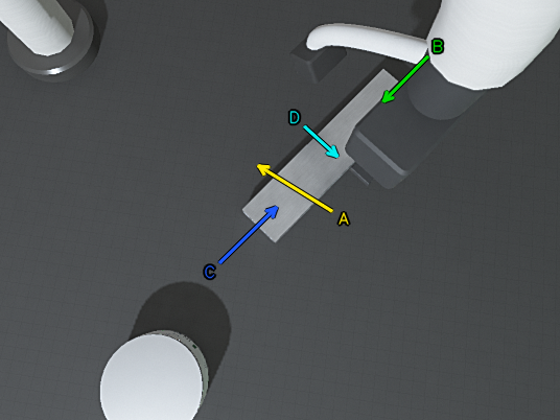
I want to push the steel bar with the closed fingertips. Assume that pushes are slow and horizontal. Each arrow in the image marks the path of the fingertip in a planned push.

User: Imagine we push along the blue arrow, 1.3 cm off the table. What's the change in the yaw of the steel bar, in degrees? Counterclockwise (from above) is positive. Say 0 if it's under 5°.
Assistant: 0
